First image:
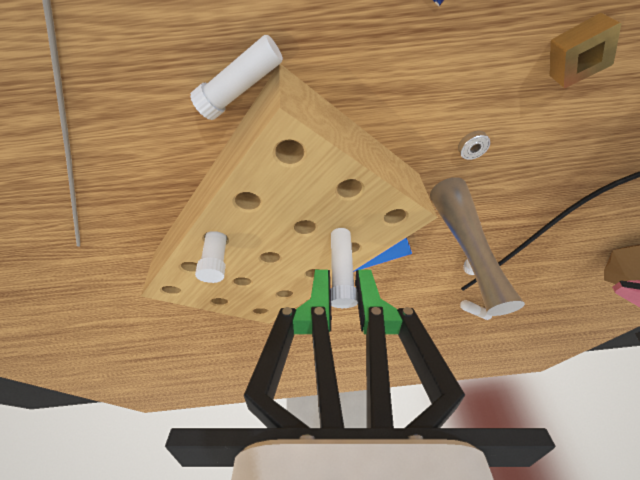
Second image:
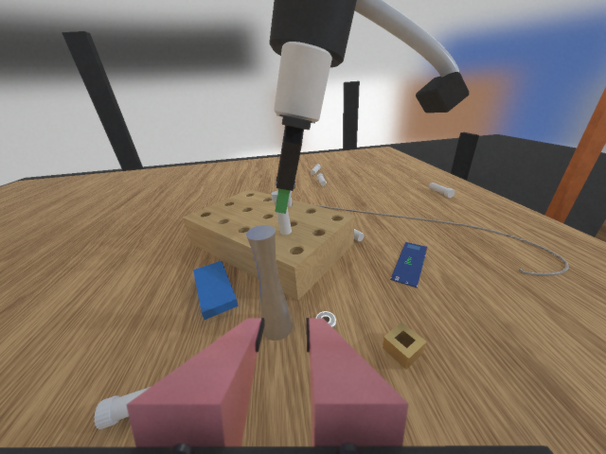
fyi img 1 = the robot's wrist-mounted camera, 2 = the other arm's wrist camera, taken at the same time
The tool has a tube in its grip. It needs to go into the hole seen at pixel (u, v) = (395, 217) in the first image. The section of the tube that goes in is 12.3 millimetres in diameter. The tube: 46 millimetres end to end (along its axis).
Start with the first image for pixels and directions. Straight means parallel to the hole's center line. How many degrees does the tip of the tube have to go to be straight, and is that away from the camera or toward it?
3°, away from the camera
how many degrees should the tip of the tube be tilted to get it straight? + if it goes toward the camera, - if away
-3°
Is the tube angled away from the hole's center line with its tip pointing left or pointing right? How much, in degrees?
6° right
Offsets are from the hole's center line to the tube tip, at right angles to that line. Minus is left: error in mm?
-34.5 mm
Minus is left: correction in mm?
34.5 mm
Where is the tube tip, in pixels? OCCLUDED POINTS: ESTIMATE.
(340, 232)
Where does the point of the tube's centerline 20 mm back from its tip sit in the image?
(341, 261)
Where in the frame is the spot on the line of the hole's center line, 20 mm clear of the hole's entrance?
(403, 244)
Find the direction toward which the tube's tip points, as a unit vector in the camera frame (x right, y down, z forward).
[0.00, -0.84, 0.54]
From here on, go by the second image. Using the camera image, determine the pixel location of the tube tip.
(286, 232)
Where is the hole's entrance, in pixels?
(296, 249)
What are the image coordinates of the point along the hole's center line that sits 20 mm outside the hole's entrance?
(294, 232)
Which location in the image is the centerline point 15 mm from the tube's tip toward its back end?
(283, 220)
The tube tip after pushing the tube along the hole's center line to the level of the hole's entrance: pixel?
(286, 233)
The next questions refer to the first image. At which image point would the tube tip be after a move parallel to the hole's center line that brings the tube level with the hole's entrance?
(340, 232)
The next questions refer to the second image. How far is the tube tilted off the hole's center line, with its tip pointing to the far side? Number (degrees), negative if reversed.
-5
